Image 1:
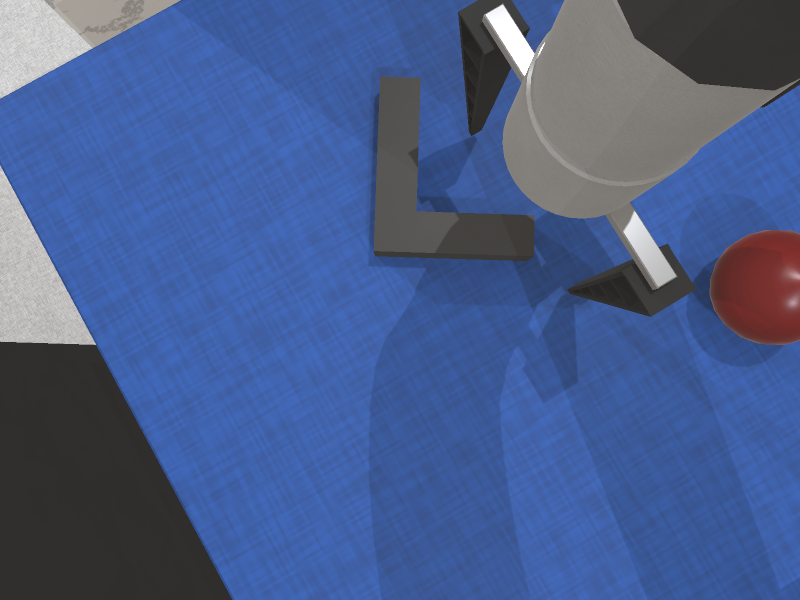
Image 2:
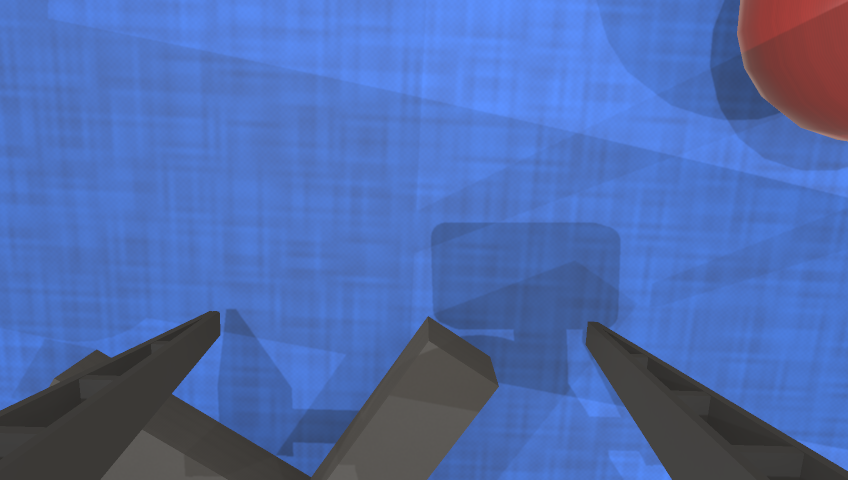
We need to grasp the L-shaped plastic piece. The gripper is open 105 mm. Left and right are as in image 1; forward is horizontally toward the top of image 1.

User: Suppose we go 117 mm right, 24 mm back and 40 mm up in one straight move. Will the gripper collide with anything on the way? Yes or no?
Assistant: Yes
